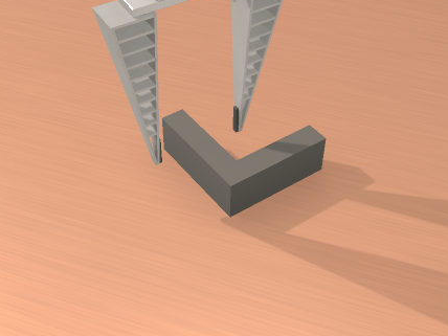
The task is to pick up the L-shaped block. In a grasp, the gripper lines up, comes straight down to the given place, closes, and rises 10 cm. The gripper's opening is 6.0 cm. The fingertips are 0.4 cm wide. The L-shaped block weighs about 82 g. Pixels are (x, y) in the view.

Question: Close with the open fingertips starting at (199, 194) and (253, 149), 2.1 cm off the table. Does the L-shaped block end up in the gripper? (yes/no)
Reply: yes
